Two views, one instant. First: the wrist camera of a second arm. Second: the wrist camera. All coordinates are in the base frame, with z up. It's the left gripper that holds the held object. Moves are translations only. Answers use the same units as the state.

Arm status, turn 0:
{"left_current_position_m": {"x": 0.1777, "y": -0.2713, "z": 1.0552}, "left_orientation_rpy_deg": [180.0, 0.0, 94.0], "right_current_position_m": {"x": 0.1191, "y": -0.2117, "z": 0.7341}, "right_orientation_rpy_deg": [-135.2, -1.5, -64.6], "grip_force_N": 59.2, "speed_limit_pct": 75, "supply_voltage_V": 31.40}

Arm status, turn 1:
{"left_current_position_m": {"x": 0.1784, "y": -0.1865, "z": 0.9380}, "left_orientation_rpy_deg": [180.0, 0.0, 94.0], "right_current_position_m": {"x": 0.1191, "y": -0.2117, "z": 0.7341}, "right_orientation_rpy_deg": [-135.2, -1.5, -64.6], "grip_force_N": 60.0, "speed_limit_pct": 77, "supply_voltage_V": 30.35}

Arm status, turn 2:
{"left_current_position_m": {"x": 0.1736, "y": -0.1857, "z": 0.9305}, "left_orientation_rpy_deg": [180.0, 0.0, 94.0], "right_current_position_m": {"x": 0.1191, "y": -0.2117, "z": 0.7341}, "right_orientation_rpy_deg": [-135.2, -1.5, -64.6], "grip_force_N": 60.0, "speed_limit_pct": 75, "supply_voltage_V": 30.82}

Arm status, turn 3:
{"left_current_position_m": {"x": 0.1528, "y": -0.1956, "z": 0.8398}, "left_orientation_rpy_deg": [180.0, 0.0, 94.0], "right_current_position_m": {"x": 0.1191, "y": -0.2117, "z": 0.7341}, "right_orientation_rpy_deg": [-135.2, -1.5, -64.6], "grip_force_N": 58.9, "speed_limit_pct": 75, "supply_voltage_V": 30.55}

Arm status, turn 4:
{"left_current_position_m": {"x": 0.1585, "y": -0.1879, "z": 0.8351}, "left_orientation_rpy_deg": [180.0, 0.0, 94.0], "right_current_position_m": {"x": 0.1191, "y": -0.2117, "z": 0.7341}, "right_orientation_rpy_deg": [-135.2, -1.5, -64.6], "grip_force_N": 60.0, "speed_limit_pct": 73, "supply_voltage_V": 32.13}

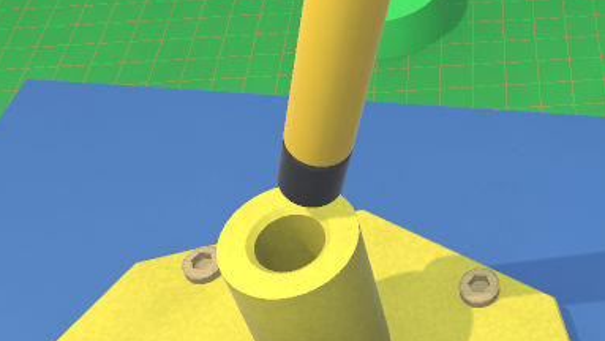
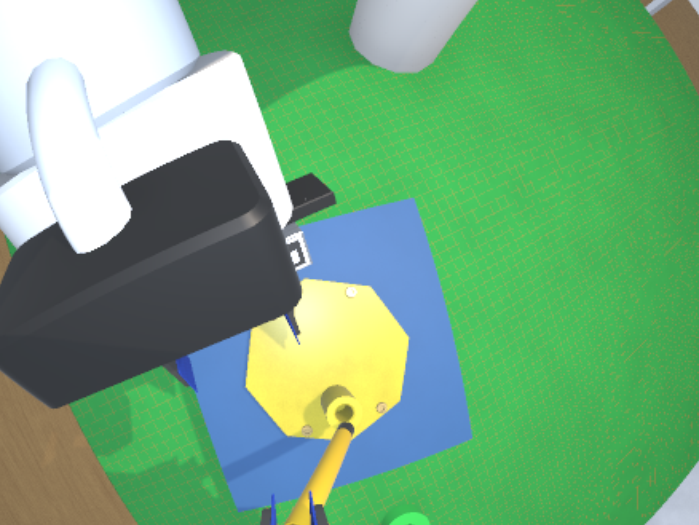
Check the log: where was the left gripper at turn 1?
{"x": 0.1784, "y": -0.1865, "z": 0.9380}
